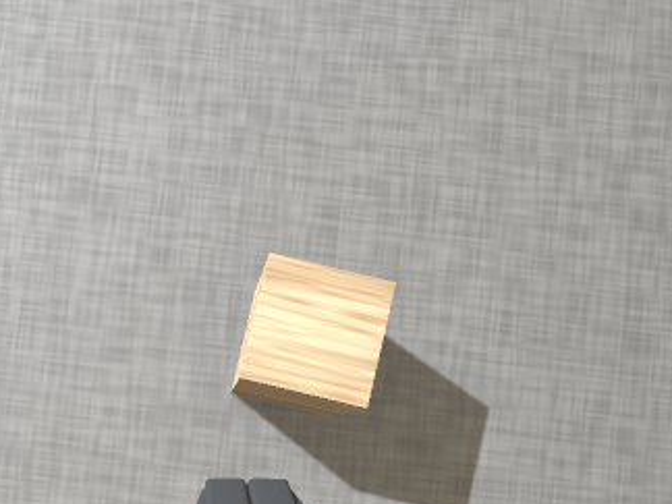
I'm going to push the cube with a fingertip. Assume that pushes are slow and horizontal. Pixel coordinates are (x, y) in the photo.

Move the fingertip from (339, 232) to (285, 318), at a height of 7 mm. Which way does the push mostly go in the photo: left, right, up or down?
down

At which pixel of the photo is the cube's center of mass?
(305, 343)

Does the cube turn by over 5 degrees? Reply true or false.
true
